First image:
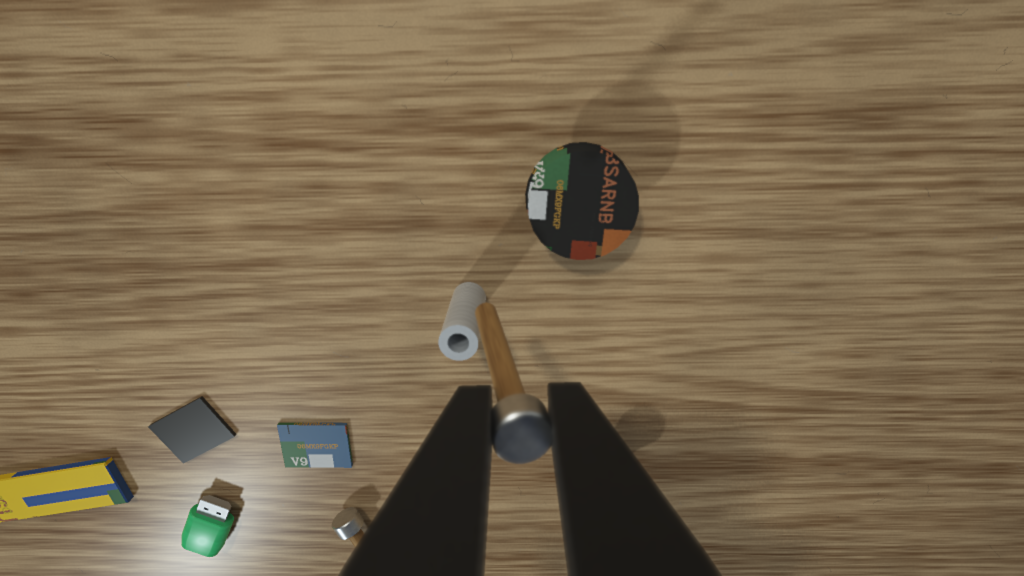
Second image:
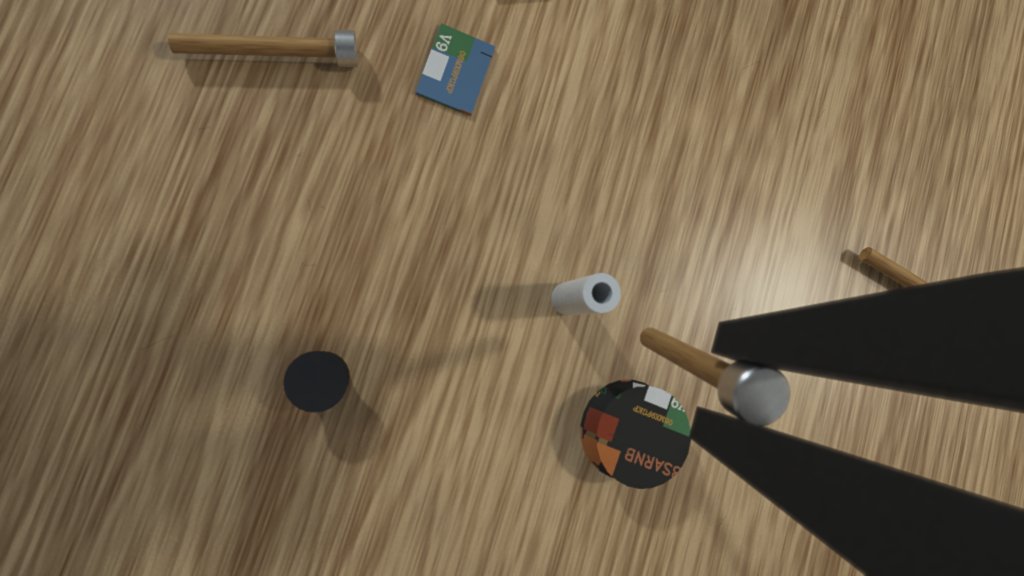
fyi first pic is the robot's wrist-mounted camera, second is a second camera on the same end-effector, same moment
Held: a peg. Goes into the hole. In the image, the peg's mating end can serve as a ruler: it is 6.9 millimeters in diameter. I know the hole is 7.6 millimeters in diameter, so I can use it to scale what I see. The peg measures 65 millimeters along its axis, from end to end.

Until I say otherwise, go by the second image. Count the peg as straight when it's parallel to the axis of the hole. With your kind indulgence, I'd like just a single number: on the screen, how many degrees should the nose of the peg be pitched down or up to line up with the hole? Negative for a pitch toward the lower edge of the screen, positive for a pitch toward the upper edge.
-10°
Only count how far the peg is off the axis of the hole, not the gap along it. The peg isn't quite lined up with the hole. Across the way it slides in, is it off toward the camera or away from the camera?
away
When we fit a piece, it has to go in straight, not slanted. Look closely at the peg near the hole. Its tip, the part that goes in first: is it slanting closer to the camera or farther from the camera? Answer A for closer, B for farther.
B
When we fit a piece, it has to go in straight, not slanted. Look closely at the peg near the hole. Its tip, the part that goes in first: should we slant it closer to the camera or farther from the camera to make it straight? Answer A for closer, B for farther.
A
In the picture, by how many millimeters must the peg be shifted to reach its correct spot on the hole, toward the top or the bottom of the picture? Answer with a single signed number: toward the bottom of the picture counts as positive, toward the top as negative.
-16 mm
